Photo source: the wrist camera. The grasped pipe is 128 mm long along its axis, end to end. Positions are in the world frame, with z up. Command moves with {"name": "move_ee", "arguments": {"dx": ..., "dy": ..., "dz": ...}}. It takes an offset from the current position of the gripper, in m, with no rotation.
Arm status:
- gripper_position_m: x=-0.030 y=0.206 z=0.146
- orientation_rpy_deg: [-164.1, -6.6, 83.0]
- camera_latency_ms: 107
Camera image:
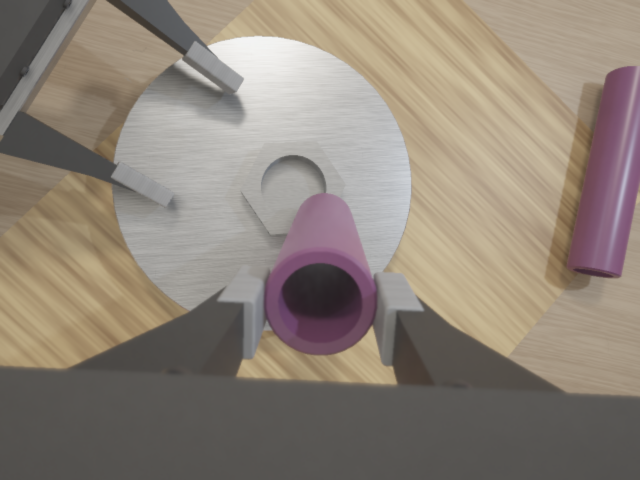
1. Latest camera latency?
107 ms
